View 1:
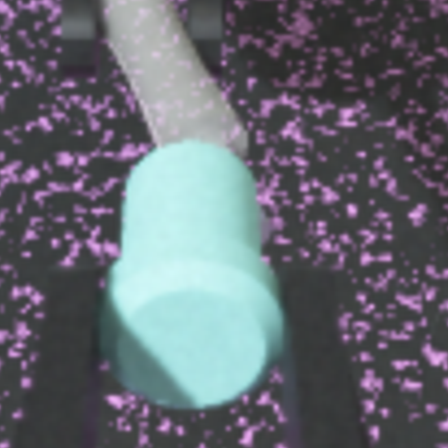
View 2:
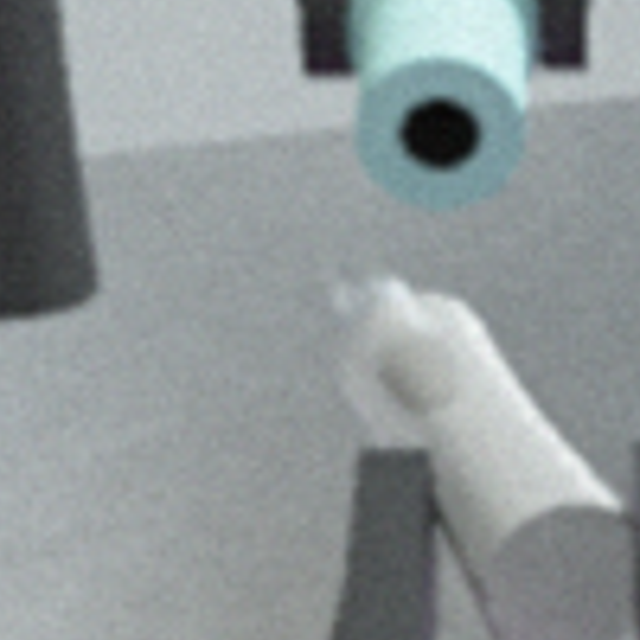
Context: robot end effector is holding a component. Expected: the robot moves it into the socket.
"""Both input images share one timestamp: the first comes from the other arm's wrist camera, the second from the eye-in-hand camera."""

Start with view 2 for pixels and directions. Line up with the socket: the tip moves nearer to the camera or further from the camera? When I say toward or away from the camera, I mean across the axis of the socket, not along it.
nearer

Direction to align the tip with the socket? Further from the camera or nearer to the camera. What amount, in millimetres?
nearer, 9.7 mm

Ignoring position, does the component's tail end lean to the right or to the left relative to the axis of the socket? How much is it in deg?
right, 16°

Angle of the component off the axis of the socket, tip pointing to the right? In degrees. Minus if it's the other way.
-16

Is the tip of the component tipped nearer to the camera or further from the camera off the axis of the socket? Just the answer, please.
further
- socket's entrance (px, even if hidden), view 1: (191, 199)
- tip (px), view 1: (249, 235)
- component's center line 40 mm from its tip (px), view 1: (145, 33)
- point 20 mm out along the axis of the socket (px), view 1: (191, 103)
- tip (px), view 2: (361, 286)
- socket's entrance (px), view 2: (440, 134)
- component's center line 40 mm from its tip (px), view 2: (528, 525)
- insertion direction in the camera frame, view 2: [-0.02, -0.50, 0.87]
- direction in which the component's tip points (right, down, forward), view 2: [-0.32, -0.34, 0.89]
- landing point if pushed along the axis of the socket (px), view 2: (366, 240)
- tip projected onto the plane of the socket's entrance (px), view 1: (251, 273)

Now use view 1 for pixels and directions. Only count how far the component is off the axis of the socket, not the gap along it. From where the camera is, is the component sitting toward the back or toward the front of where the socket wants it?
back

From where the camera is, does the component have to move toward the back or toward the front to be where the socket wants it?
front
